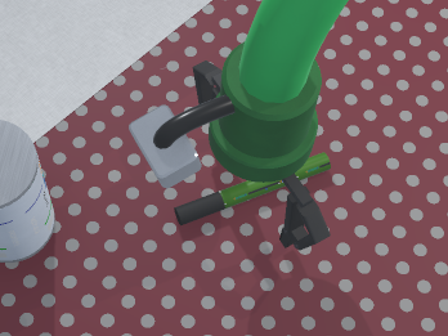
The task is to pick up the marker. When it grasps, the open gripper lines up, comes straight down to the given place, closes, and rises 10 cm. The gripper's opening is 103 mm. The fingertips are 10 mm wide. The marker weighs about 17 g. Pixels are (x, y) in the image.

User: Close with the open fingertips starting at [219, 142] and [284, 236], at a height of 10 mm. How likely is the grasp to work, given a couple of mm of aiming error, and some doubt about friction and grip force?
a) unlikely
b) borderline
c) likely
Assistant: b
